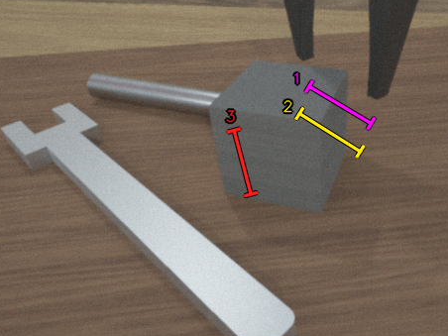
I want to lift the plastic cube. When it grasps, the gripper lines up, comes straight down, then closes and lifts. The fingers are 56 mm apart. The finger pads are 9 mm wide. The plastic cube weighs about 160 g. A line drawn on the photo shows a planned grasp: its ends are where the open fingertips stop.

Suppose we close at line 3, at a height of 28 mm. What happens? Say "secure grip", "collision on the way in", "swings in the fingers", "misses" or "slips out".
collision on the way in
